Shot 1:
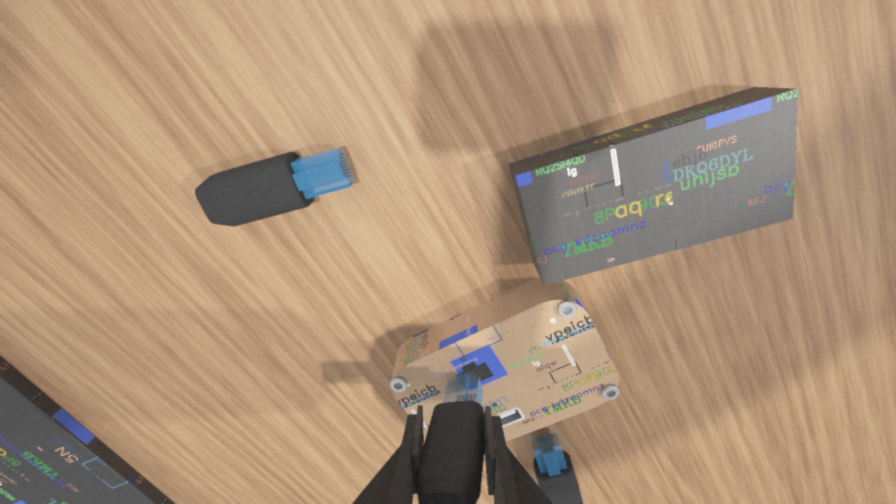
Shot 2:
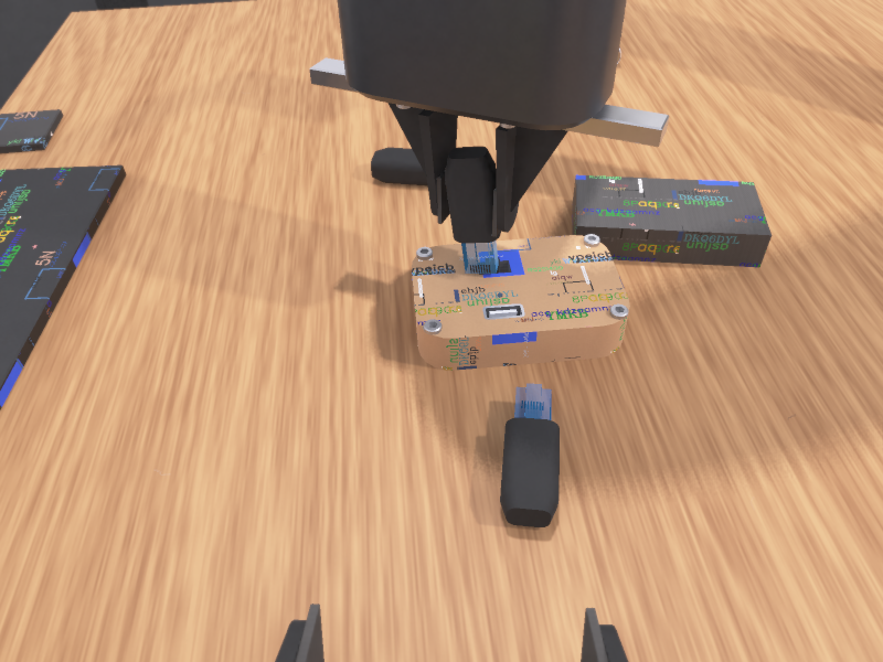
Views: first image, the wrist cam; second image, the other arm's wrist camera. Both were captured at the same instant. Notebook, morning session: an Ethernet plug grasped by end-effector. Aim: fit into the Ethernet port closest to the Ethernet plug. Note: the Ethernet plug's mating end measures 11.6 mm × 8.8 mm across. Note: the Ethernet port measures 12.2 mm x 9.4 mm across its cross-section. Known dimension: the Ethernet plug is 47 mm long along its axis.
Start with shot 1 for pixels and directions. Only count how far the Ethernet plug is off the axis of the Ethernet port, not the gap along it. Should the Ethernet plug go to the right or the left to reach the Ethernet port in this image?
The right
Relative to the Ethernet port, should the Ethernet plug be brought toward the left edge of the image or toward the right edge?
It should be brought toward the right edge.
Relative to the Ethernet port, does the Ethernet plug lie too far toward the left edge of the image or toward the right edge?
It lies too far toward the left edge.
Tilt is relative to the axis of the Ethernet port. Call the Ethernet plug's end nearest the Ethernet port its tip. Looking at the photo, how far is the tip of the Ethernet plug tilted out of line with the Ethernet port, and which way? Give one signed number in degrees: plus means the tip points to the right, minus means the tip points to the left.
9°
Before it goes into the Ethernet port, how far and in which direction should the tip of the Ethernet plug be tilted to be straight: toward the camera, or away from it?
5° toward the camera
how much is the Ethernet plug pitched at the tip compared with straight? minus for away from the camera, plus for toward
-5°
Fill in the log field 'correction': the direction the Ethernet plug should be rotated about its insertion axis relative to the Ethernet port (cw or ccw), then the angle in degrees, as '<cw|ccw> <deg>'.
ccw 15
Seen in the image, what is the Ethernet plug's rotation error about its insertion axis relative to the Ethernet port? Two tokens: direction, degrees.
clockwise 15
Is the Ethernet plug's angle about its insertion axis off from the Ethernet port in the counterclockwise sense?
No.
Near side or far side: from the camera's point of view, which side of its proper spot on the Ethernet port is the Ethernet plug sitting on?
Far side
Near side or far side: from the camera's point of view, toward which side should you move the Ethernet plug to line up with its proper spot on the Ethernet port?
Near side
